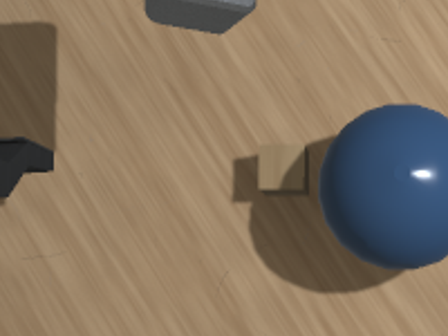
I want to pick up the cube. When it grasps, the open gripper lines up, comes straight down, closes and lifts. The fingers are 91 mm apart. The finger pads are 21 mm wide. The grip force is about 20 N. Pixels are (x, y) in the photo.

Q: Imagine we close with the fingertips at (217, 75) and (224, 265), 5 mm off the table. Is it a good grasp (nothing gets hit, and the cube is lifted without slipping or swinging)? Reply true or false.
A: false
